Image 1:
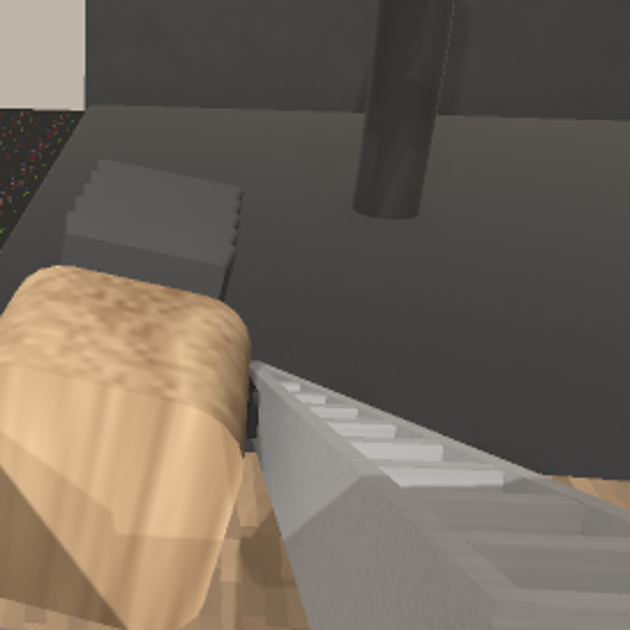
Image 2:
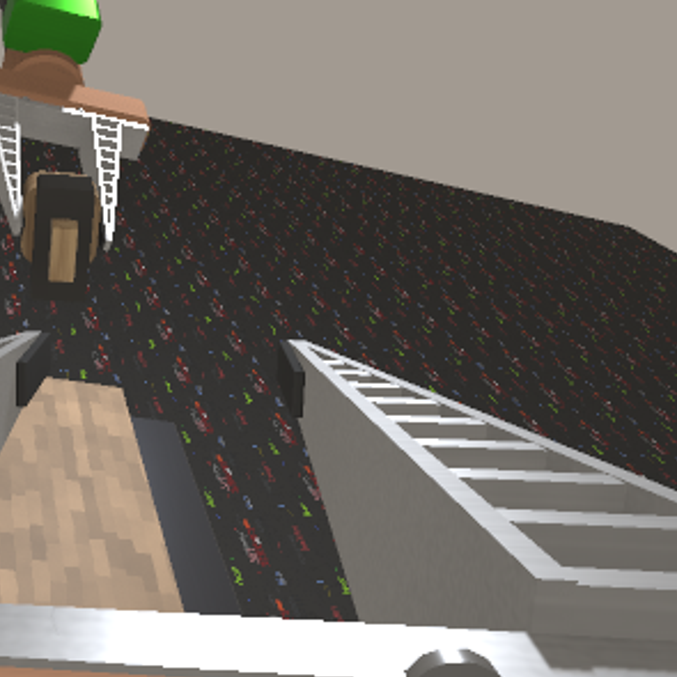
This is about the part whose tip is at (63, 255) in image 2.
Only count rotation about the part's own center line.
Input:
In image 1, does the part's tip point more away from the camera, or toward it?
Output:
Away
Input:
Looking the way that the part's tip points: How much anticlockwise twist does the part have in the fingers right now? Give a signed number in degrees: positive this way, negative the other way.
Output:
-9
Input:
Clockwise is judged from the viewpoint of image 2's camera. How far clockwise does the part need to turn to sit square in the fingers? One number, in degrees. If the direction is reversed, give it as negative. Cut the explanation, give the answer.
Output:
9
